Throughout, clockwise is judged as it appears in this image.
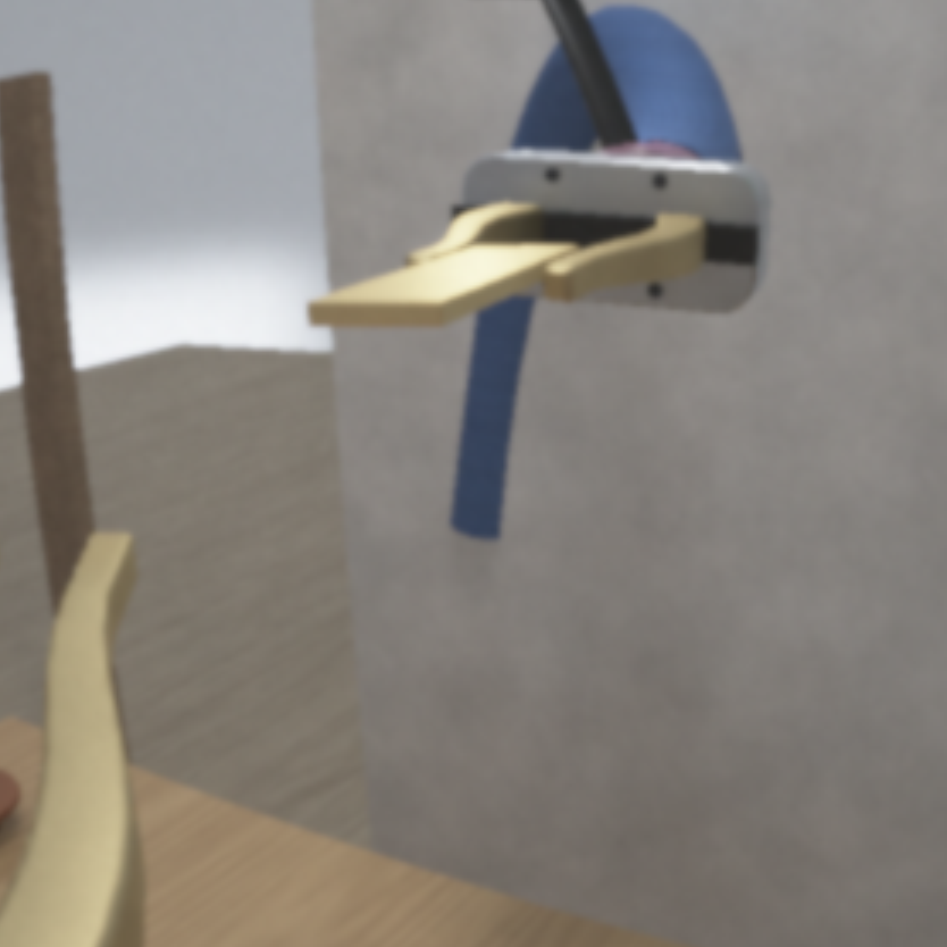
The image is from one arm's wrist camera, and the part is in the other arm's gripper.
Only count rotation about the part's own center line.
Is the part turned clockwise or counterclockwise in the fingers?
counterclockwise
